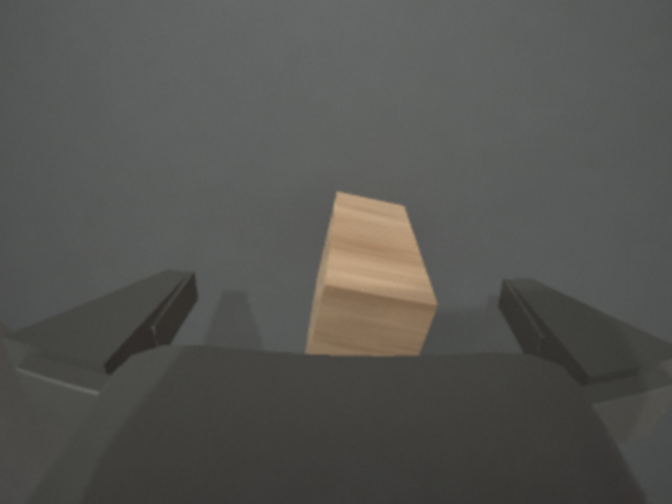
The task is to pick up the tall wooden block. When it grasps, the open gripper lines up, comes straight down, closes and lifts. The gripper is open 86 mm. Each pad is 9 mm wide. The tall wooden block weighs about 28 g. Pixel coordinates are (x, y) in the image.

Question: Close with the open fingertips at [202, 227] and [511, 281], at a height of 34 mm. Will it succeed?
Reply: Yes.
